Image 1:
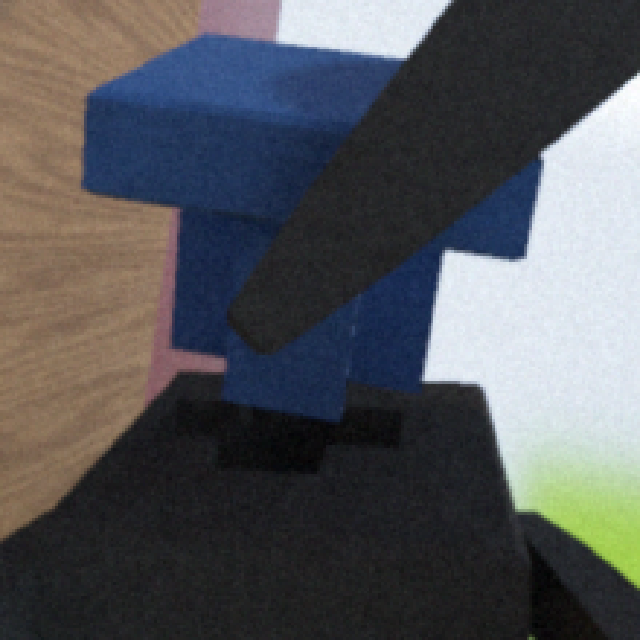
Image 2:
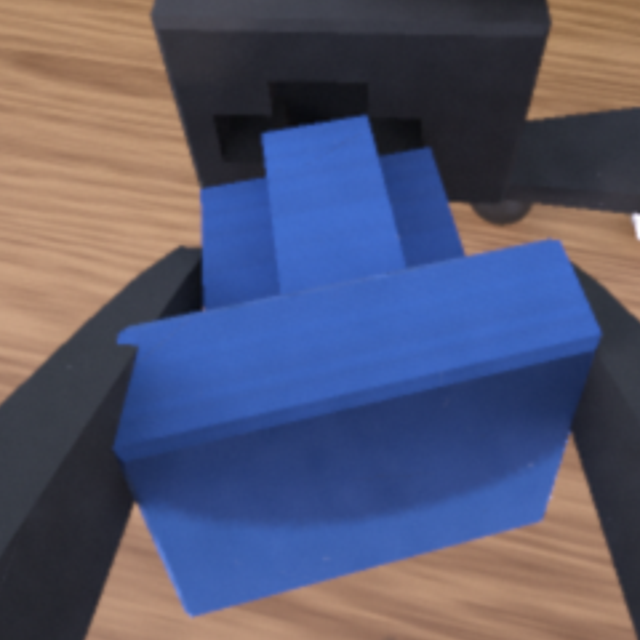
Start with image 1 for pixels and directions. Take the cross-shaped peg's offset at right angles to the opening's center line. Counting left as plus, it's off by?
-3 mm

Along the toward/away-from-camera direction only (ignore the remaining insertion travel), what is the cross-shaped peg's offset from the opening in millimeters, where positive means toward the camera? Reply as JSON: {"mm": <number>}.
{"mm": 1}

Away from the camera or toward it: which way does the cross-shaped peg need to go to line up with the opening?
away

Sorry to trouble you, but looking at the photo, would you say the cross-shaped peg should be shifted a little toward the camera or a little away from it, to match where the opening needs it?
away

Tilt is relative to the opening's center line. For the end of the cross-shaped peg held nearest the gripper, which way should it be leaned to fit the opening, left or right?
left

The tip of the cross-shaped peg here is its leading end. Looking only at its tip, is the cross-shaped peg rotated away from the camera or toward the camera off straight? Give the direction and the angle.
Away from the camera, 14°

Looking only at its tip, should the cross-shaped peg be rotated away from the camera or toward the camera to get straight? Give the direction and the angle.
Toward the camera, 14°
